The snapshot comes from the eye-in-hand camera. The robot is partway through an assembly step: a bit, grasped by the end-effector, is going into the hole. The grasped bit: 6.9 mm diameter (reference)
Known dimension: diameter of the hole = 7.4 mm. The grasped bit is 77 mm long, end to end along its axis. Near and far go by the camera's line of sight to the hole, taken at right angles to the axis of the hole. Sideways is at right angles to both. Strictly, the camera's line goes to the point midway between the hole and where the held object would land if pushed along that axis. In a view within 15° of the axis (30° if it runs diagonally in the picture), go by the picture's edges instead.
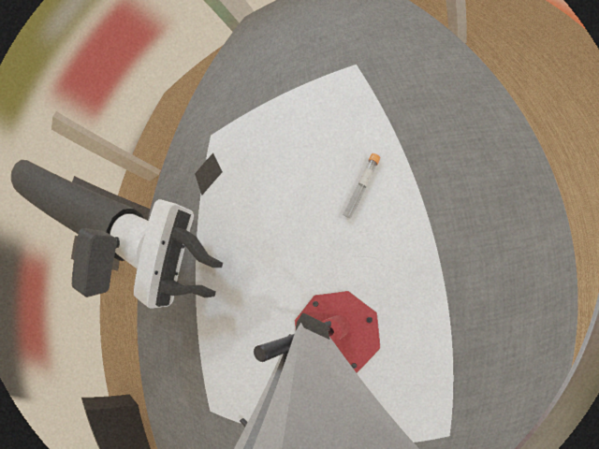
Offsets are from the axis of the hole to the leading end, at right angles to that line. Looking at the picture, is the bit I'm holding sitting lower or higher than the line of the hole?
higher

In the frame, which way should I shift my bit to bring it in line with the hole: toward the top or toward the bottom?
bottom

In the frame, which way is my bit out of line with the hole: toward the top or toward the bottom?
top

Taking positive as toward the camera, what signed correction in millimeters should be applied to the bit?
-5.9 mm

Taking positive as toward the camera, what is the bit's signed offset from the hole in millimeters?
+5.9 mm

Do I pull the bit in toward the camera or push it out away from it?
Push it out away from the camera, 5.9 mm.
